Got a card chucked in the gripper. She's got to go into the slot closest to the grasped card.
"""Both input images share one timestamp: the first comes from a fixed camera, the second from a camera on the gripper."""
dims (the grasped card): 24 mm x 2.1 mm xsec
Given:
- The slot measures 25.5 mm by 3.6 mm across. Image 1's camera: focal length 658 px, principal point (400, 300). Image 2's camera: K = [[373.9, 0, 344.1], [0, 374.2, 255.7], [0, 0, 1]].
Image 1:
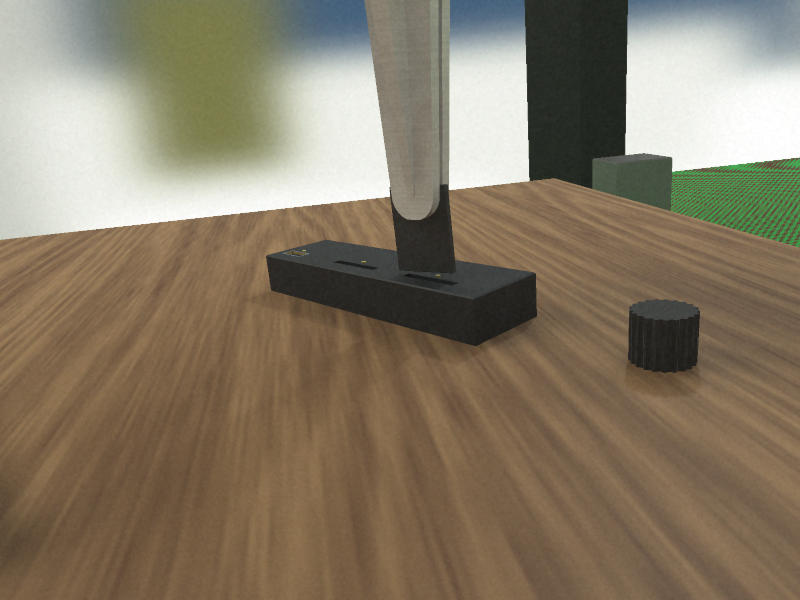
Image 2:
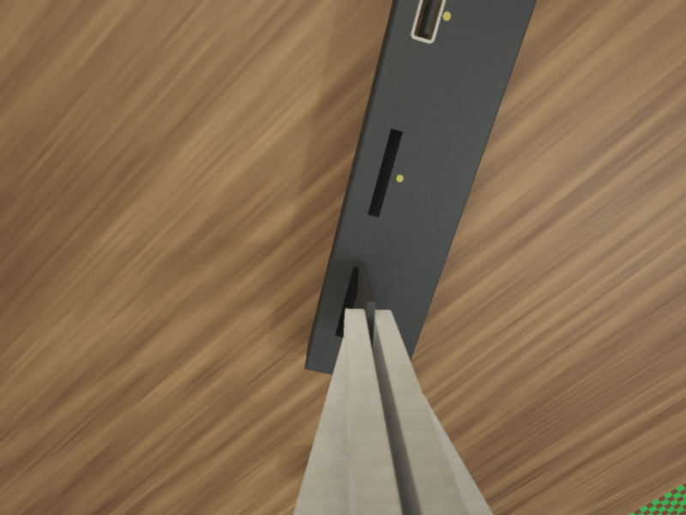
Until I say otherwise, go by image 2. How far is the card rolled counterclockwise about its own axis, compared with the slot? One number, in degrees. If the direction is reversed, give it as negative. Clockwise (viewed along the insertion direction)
11

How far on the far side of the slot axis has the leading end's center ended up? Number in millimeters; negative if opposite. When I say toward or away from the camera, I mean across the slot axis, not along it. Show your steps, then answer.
Image 2: leading end at (360, 297), slot at (349, 303)
Image 1: leading end at (427, 271), slot at (429, 279)
Let g be the gap along the axis, d the offset away from image 2's camera, and s the offset to the right in image 2
s ≈ 3.8 mm
In image 2 it looks -1.7 mm out along the axis: 0.43 g + 0.9 d - 0.03 s = -1.7
In image 1 it looks 3.0 mm out along the axis: 0.96 g - 0.11 d + 0.25 s = 3.0
Solving: g = 1.8 mm, d = -2.6 mm
Final answer: -2.6

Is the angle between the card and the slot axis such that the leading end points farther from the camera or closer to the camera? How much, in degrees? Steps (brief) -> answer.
Leading end at (360, 297)
10 mm back along its center line: (362, 310)
If it were straight, that would be at (362, 311)
The difference has a component of 1.1 px closer to the camera
At about 3.07 px/mm, that's 1.1 / 3.07 = 0.4 mm
Its back end leans asin(0.4 / 10) = 2° that way, so its leading end points farther from the camera
Final answer: 2° farther

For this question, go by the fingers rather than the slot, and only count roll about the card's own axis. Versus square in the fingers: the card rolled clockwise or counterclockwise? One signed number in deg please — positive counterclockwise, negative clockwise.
0

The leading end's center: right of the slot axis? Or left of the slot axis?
Right

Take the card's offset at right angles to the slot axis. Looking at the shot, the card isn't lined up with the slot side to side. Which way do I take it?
Left

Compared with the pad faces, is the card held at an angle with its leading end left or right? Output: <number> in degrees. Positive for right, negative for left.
0
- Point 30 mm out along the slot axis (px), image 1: (423, 197)
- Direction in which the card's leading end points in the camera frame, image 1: [0.12, 0.95, 0.28]
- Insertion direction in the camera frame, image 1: [0.09, 0.95, 0.30]
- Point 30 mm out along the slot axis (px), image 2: (352, 355)
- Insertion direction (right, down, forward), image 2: [-0.02, -0.31, 0.95]
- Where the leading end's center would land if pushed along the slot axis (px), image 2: (359, 294)
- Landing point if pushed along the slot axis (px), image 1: (427, 276)

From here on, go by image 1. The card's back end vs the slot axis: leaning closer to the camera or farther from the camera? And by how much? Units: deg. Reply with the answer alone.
1° farther

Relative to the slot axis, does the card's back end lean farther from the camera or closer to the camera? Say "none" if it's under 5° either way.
none
